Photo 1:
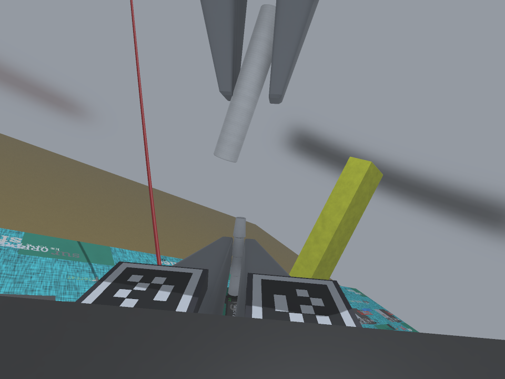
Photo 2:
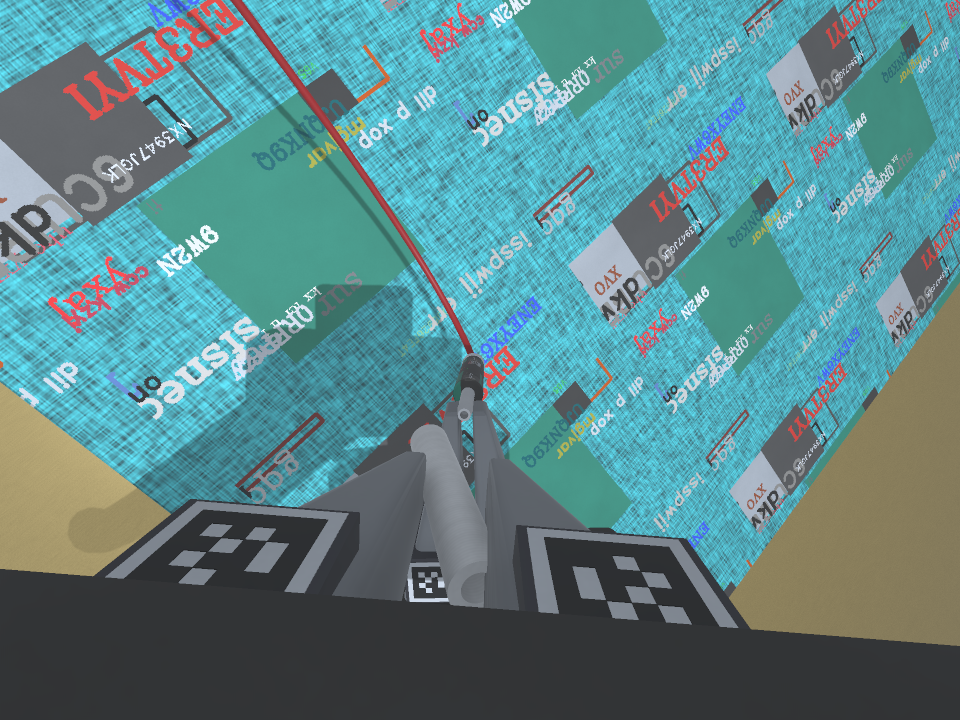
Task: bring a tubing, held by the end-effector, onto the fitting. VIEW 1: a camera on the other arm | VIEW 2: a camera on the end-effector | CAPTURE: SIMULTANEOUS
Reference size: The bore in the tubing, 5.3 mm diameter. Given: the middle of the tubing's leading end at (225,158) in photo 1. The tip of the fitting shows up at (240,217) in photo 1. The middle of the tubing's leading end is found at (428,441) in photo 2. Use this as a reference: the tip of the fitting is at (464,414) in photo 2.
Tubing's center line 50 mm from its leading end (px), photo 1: (272,15)
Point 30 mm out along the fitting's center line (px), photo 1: (247,138)
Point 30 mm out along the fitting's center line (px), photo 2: (458,447)
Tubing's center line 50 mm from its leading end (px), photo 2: (477,584)
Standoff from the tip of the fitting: 21.9 mm
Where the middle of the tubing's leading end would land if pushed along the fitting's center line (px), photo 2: (437,418)
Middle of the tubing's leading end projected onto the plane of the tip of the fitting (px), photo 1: (220,216)

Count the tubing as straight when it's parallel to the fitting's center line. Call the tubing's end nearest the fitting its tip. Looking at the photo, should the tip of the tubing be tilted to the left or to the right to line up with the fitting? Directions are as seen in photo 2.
To the right.

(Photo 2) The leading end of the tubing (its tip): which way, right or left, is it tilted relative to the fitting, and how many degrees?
Left, 16.4°

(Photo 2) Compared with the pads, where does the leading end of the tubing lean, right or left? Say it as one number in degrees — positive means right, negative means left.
-15.5

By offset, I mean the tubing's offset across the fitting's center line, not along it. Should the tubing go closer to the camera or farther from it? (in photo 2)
Closer

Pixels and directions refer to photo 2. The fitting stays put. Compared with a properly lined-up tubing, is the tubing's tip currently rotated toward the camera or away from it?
The tip is rotated 3.0° toward the camera.

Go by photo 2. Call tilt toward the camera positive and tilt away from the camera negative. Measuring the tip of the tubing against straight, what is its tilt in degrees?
+3.0°
